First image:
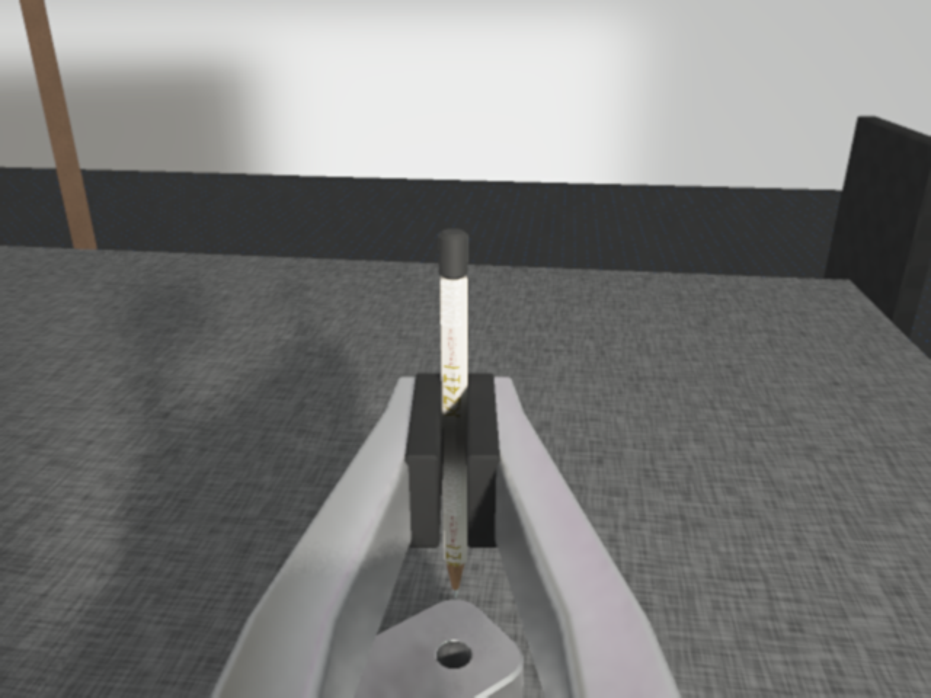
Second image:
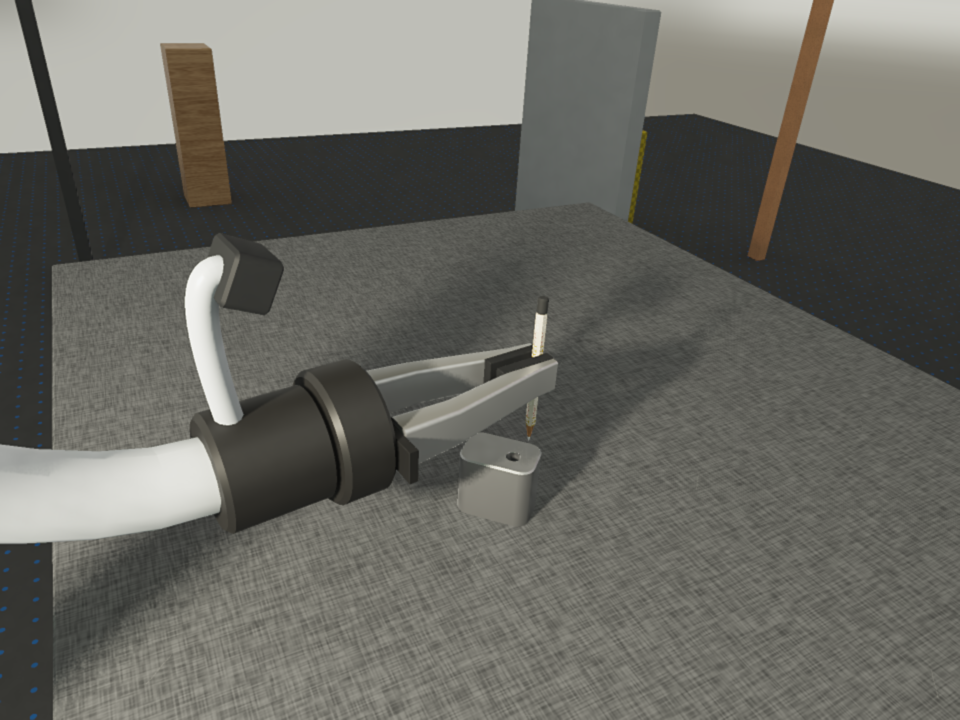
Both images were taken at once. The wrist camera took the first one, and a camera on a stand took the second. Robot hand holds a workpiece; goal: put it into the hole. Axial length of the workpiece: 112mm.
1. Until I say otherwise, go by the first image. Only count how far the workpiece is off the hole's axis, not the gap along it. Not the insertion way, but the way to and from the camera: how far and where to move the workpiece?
12.4 mm closer to the camera
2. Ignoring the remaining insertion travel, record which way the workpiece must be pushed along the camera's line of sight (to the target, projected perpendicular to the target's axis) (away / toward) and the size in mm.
Toward, 12.4 mm
